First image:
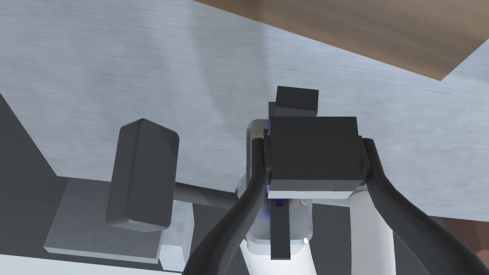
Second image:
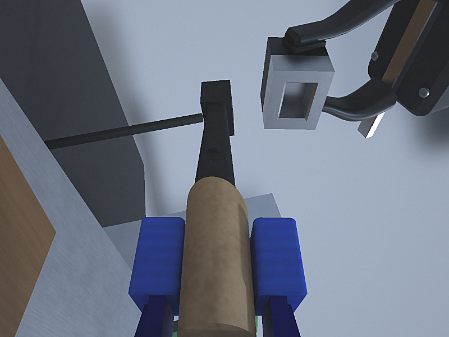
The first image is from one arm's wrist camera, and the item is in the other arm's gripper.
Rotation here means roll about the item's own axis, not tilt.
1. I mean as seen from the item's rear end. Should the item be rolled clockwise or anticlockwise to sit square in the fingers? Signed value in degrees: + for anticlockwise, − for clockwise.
-7

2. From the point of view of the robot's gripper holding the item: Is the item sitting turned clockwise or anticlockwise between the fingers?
Anticlockwise
